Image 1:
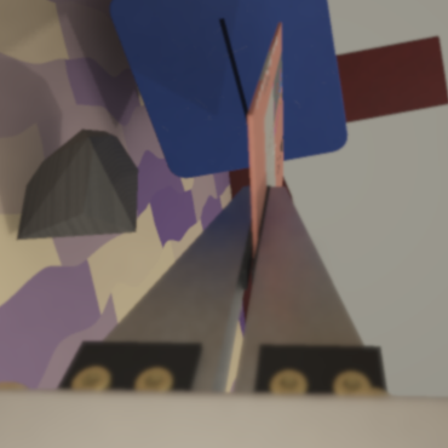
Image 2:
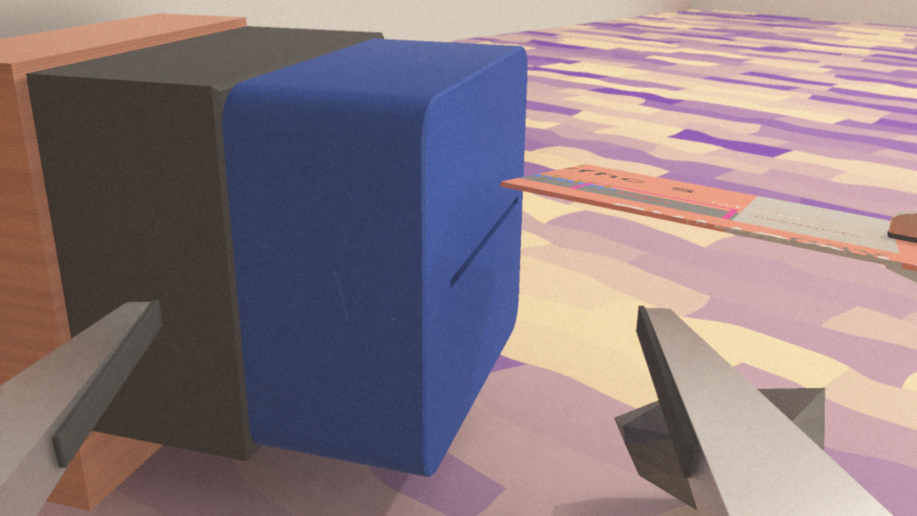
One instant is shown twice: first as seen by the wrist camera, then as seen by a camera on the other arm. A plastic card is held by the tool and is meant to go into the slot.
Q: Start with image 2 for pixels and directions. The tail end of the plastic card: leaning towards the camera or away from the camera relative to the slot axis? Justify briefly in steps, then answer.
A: If it were straight, the plastic card would be seen about 80° from end-on
It's seen about 73° from end-on
Its tail end leans 80 - 73 = 7° towards the camera, so its tip points away from the camera
So: Towards
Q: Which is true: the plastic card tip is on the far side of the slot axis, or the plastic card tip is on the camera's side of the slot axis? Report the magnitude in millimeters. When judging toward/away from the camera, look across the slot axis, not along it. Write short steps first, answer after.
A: Image 2: tip at (548, 173), slot at (488, 235)
Image 1: tip at (281, 101), slot at (240, 91)
Let g be the gap along the axis, d the offset away from image 2's camera, and s the offset downward in image 2
s ≈ -14.1 mm
In image 2 it looks 10.6 mm out along the axis: 0.97 g + 0.23 d + 0.01 s = 10.6
In image 1 it looks 2.2 mm out along the axis: 0.43 g + 0.9 d - 0.01 s = 2.2
Solving: g = 11.9 mm, d = -3.4 mm
So: Camera's side, 3.4 mm
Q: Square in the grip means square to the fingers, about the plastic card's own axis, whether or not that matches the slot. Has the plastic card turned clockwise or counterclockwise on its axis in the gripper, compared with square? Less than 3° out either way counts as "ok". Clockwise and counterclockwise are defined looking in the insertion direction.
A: ok
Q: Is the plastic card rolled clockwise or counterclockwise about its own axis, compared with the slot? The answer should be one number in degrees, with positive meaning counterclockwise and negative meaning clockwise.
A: -10
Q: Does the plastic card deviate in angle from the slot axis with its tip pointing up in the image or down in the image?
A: Up
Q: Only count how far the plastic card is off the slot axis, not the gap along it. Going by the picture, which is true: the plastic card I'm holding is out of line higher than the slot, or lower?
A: higher
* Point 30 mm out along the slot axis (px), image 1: (237, 132)
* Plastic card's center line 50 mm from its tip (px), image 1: (269, 164)
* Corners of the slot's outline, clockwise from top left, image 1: (219, 20), (224, 19), (259, 152), (254, 153)
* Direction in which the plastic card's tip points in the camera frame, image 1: [0.02, -0.42, 0.91]
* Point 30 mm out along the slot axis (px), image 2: (631, 251)
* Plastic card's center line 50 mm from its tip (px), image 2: (806, 223)
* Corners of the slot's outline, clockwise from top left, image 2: (517, 195), (517, 203), (451, 288), (451, 278)
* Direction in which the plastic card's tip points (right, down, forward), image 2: [-0.90, -0.22, 0.37]
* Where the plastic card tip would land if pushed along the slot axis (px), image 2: (491, 168)
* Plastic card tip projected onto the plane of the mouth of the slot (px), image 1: (280, 87)
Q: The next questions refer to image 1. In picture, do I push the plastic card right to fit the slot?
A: No
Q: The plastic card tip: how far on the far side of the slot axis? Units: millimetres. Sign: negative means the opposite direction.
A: -2.0
